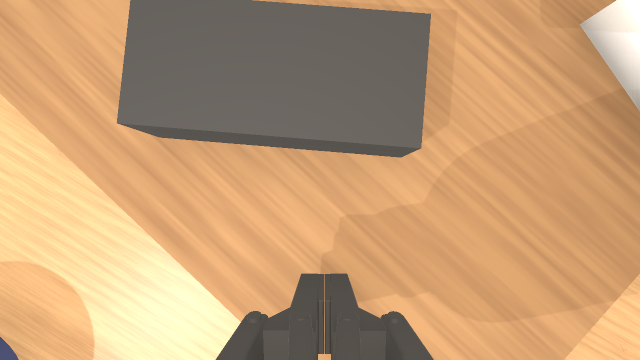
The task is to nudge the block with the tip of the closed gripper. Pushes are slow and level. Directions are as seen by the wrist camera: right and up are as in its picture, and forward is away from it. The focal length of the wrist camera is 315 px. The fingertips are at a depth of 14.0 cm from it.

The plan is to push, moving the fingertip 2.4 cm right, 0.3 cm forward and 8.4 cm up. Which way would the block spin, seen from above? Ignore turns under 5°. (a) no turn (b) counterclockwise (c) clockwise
b

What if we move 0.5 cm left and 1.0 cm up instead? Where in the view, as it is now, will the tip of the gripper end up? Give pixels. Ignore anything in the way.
(314, 273)
